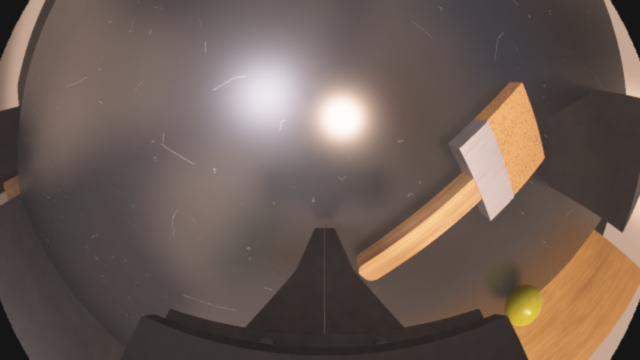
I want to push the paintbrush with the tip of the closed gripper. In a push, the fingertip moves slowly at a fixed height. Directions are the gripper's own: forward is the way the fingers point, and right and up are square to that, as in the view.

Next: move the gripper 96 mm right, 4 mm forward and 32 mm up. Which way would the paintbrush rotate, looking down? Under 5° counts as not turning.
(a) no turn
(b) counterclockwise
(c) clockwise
a
